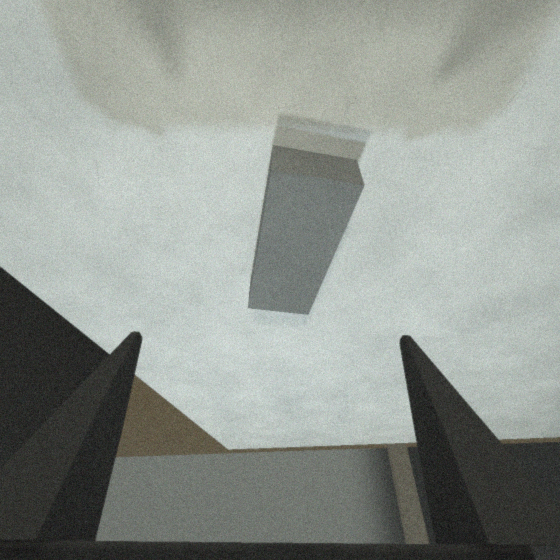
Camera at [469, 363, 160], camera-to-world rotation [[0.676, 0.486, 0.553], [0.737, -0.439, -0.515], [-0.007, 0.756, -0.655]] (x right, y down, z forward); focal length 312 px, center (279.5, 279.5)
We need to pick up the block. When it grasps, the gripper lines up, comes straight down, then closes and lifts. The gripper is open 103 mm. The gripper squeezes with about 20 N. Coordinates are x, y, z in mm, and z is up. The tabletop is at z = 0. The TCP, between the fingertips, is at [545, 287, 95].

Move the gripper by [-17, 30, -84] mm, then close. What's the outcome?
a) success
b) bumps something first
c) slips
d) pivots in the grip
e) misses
c

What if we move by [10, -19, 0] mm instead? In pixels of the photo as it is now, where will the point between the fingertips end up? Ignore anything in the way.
[256, 359]

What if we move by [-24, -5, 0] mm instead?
[215, 314]
